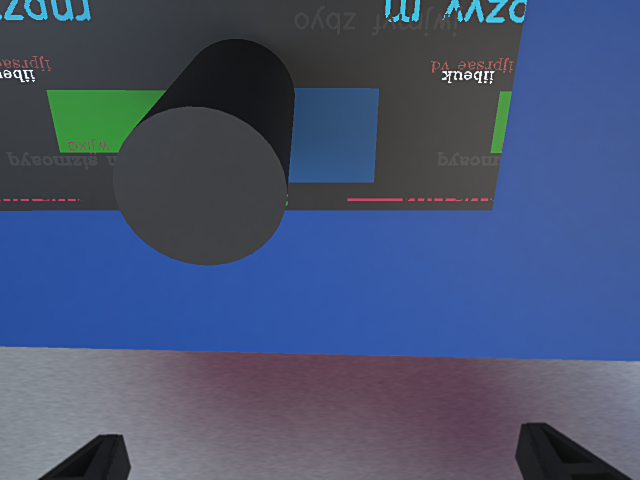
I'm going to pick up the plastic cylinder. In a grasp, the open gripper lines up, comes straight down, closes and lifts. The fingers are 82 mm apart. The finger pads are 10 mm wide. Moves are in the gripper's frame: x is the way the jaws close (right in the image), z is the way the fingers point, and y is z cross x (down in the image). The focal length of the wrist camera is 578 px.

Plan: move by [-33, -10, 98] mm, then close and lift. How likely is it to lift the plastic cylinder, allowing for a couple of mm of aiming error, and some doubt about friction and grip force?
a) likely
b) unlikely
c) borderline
a

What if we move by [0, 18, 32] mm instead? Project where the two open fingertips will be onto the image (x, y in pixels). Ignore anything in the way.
[171, 403] and [471, 394]

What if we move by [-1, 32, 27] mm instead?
[172, 452] and [467, 444]

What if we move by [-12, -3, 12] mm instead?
[87, 399] and [449, 389]
